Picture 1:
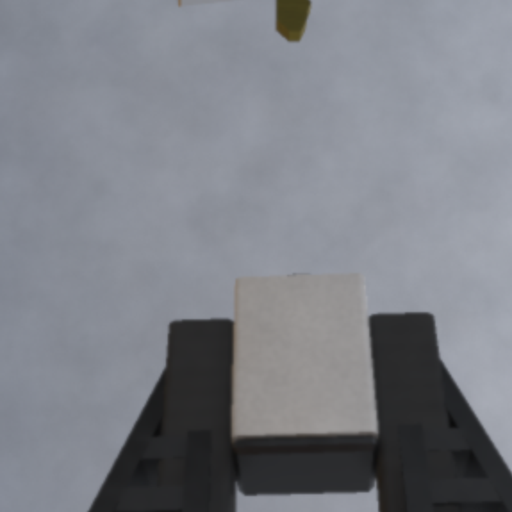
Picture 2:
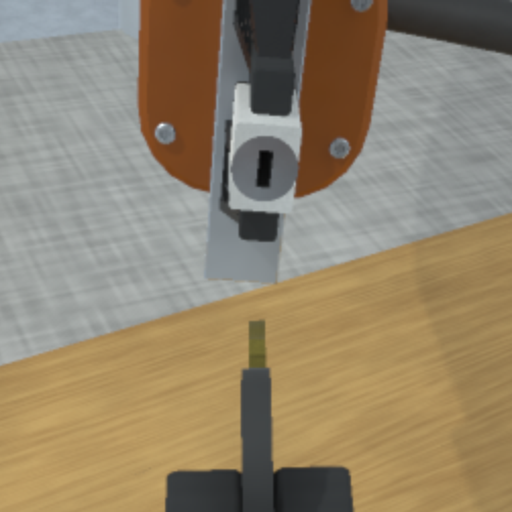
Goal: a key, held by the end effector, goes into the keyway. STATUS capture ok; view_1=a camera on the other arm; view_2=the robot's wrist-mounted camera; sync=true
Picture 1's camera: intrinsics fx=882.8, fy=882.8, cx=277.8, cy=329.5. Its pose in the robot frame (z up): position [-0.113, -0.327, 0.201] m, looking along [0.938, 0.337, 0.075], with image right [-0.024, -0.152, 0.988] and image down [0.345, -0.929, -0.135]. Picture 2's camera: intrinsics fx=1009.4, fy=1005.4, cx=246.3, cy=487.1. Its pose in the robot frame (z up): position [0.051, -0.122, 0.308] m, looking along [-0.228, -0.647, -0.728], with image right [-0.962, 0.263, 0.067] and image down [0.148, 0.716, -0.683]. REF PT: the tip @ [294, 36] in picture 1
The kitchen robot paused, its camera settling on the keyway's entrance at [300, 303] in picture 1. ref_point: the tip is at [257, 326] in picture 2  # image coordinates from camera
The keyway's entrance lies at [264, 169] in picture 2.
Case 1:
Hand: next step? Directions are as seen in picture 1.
Roll the key 7° clockwise, as seen from its back end. Move the key 2.5 mm toward the camera. Then push it straight in.
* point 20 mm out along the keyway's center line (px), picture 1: [296, 194]
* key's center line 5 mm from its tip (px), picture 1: [294, 19]
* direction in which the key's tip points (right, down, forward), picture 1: [0.00, 0.81, -0.59]
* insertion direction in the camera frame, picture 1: [0.01, 0.82, -0.58]
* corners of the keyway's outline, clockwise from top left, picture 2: [259, 149], [273, 151], [269, 188], [255, 186]
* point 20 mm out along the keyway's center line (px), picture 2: [267, 213]
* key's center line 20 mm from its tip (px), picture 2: [258, 405]
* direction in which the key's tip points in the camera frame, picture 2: [0.00, -0.62, 0.79]
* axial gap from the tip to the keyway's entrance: 60.0 mm
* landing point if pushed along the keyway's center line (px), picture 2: [251, 165]
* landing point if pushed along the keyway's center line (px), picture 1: [304, 314]
